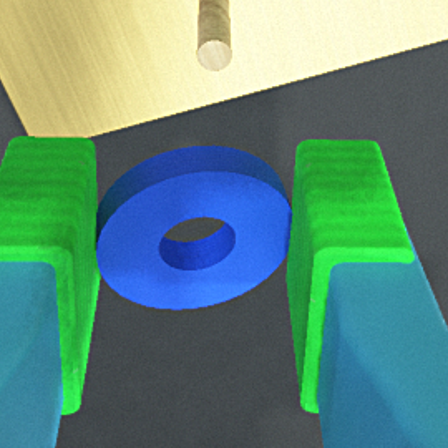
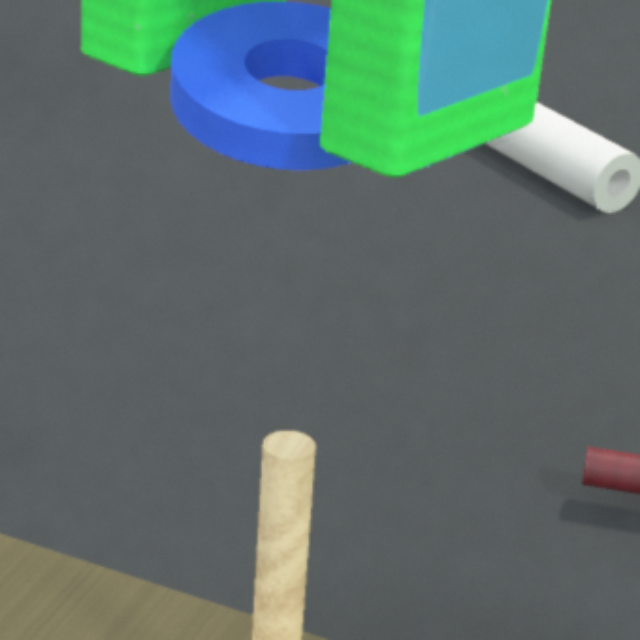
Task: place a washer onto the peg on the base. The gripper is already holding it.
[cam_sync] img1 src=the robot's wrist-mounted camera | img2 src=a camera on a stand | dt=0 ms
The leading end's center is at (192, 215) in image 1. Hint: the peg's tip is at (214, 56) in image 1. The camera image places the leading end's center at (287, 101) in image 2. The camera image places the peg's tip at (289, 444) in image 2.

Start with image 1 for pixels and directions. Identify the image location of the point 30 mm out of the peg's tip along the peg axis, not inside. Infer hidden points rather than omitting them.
(216, 158)

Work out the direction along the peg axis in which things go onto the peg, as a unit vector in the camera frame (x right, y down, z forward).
[-0.04, -0.43, 0.90]

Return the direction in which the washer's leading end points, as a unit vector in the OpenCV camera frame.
[-0.20, -0.55, 0.81]

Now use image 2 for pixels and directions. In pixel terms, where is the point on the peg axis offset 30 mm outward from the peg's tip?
(304, 215)

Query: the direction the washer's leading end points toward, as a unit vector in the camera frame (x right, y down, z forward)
[-0.06, 0.75, 0.66]

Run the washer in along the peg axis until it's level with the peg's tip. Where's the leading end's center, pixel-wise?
(268, 434)

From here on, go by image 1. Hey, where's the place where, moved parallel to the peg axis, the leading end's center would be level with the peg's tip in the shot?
(196, 56)

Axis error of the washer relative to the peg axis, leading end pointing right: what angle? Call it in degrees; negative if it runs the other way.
-9

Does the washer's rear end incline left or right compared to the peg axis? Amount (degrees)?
right, 9°

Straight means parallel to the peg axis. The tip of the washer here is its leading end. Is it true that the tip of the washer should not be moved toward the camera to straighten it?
Yes

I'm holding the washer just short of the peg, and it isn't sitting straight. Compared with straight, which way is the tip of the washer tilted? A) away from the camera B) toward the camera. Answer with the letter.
B

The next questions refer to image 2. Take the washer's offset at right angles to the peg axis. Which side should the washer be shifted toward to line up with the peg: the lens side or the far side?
the lens side

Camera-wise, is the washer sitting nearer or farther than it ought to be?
farther

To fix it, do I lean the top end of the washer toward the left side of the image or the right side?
Left side
